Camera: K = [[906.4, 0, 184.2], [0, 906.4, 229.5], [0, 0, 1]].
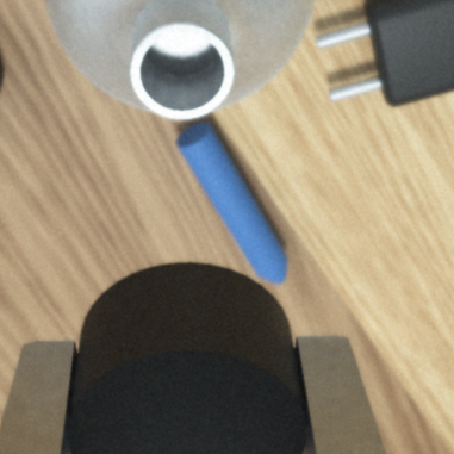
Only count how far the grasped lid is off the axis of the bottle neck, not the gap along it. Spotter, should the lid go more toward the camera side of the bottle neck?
Yes
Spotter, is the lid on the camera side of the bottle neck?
No
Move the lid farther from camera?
No
